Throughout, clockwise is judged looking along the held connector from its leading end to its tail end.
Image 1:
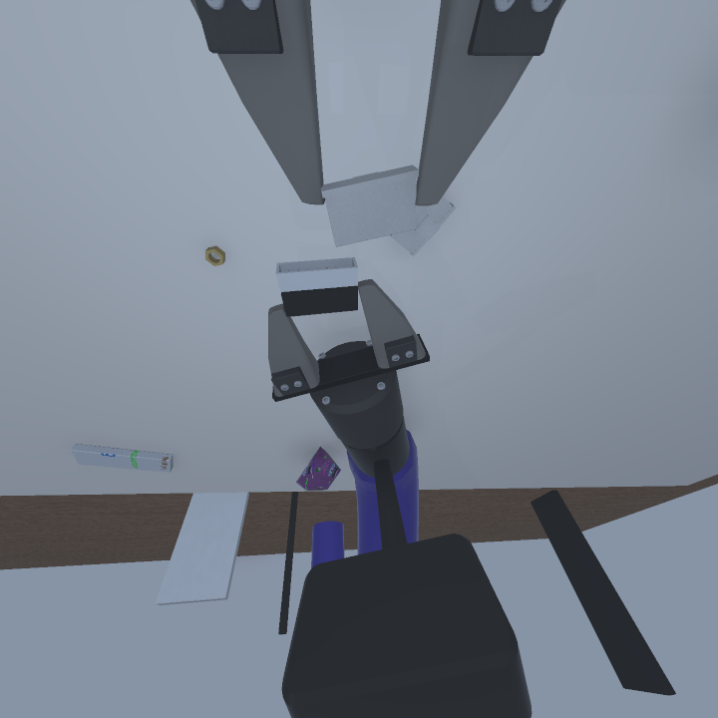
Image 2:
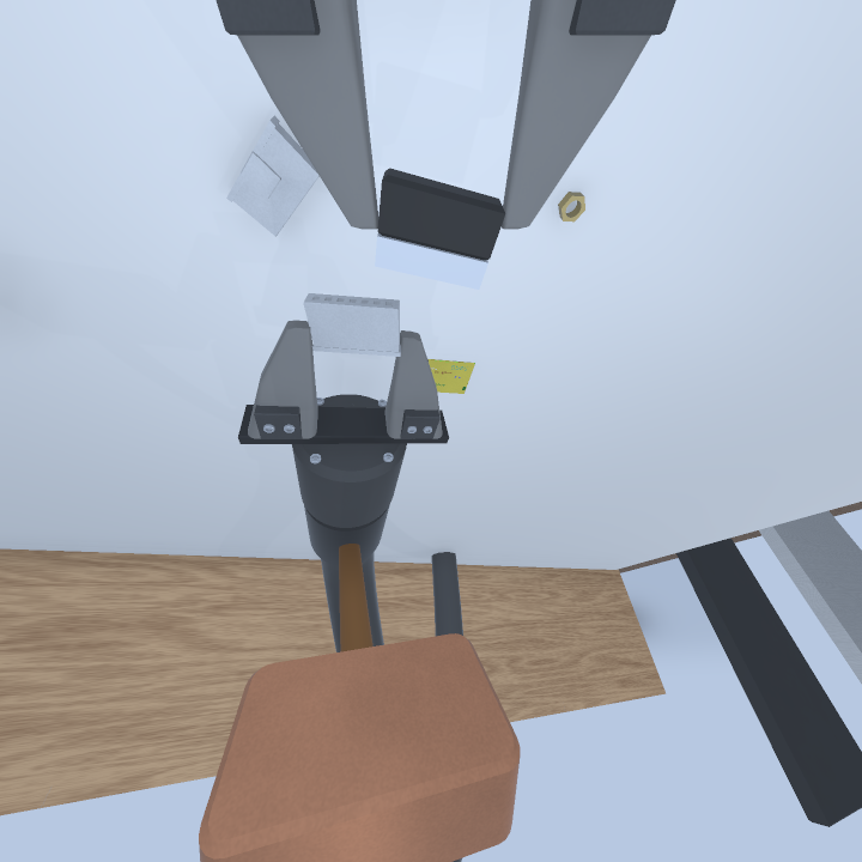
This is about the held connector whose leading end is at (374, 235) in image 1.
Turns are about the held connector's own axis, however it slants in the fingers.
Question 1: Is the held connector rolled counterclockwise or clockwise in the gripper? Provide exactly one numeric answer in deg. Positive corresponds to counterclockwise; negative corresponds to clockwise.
-11
